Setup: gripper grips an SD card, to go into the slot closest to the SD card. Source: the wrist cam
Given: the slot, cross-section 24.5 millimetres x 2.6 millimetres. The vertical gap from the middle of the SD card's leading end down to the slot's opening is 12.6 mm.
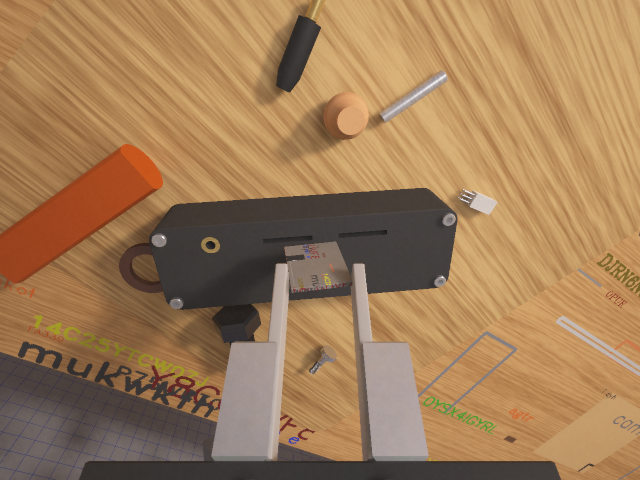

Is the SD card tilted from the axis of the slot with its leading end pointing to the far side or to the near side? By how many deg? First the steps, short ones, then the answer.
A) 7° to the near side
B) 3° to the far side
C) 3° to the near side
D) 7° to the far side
If it were straight, the SD card would be seen about 28° from end-on
It's seen about 31° from end-on
Its tail end leans 31 - 28 = 3° to the far side, so its leading end points to the near side
=> C

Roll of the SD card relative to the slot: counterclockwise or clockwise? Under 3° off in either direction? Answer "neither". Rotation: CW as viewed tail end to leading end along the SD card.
neither

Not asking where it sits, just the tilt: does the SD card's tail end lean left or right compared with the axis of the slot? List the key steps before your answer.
Leading end at (310, 245)
30 mm back along its center line: (321, 284)
If it were straight, that would be at (315, 282)
The difference has a component of 5.7 px right
At about 2.58 px/mm, that's 5.7 / 2.58 = 2.2 mm
Its tail end leans asin(2.2 / 30) = 4° that way, so its leading end points left
=> right

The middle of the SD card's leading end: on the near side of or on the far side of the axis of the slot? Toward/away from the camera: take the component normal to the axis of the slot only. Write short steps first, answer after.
Leading end at (310, 245), slot at (287, 239)
Gap along the axis ≈ 12.6 mm
Pushed straight in, it lands at (308, 233)
Its miss has a component of 3.9 px to the near side
Scale that way ≈ 1.81 px/mm
Offset = 3.9 / 1.81 = 2.2 mm
=> near side

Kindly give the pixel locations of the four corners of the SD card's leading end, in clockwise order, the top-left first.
(284, 246), (336, 241), (336, 245), (284, 250)

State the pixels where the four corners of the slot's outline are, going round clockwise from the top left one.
(262, 239), (312, 235), (312, 240), (263, 243)

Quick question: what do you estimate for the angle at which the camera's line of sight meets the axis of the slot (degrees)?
27

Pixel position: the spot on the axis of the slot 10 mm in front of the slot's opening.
(288, 249)

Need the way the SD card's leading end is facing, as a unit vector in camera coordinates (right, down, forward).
[-0.17, -0.48, 0.86]
